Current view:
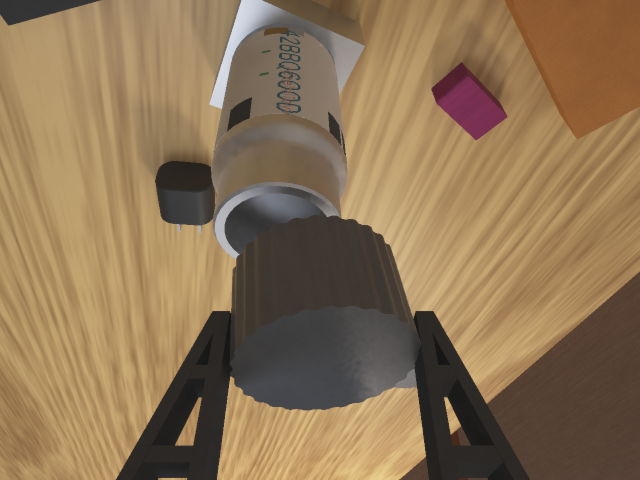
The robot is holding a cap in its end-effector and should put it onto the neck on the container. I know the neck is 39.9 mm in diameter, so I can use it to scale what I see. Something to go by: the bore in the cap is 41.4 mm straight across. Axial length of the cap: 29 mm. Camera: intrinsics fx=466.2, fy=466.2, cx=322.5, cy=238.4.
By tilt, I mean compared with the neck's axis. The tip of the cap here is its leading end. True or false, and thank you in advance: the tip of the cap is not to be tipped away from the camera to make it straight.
True
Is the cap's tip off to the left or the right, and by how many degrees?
The left, 4°
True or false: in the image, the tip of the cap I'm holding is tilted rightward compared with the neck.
False
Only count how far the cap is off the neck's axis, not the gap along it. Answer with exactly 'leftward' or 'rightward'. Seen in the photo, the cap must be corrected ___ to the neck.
leftward
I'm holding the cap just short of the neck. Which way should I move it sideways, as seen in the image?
Left.
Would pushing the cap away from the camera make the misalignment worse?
Yes
